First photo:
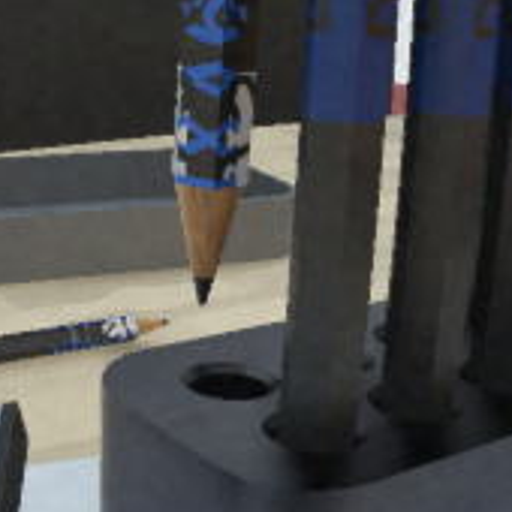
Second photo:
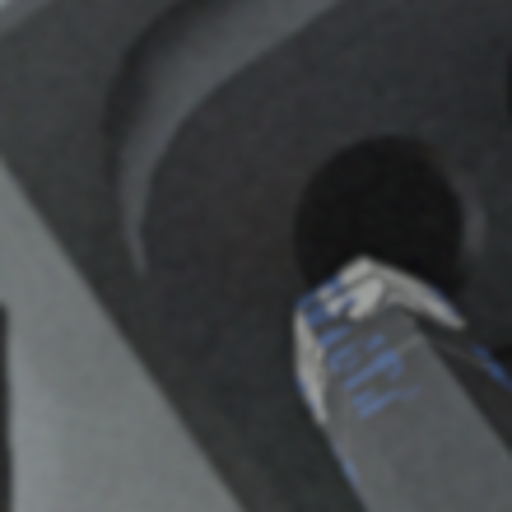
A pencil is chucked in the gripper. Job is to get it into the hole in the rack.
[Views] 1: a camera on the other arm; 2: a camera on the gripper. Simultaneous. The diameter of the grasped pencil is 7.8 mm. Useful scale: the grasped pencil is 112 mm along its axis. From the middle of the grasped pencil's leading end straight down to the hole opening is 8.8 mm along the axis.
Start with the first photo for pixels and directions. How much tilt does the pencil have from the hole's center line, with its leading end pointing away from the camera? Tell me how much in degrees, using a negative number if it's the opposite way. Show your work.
If it were straight, the pencil would be seen about 71° from end-on
It's seen about 70° from end-on
Its back end leans 71 - 70 = 1° nearer to the camera, so its leading end points further from the camera
Answer: +1
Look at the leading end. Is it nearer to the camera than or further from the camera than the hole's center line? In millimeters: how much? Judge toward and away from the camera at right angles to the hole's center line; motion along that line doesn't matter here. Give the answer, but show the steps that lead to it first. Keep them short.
Leading end at [201, 304], hole at [230, 380]
Gap along the axis ≈ 8.8 mm
Pushed straight in, it lands at [197, 387]
Its miss has a component of 8.5 px nearer to the camera
Scale that way ≈ 3.79 px/mm
Offset = 8.5 / 3.79 = 2.2 mm
Answer: 2.2 mm nearer
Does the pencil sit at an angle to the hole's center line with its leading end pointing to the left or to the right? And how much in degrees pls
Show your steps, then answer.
Leading end at [201, 304]
20 mm back along its center line: [214, 104]
If it were straight, that would be at [211, 103]
The difference has a component of 2.6 px to the right
At about 10.67 px/mm, that's 2.6 / 10.67 = 0.2 mm
Its back end leans asin(0.2 / 20) = 1° that way, so its leading end points to the left
Answer: 1° left
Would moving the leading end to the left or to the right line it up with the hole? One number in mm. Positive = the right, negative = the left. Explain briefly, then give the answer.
Leading end at [201, 304], hole at [230, 380]
Gap along the axis ≈ 8.8 mm
Pushed straight in, it lands at [197, 387]
Its miss has a component of 32.6 px to the left
Scale that way ≈ 9.77 px/mm
Offset = 32.6 / 9.77 = 3.3 mm
Answer: +3.3
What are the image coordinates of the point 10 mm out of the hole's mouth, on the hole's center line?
[236, 288]
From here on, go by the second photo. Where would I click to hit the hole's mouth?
[388, 231]
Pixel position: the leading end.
[339, 295]
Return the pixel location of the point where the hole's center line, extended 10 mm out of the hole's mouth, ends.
[410, 257]
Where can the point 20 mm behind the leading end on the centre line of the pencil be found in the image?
[388, 368]
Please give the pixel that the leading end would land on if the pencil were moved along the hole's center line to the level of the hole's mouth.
[322, 270]
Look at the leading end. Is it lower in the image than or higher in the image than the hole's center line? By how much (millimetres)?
2.1 mm lower
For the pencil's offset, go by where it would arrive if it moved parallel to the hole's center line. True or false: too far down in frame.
True
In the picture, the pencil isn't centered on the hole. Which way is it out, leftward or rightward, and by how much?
Leftward, 3.4 mm
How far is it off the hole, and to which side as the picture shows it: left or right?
3.4 mm to the left
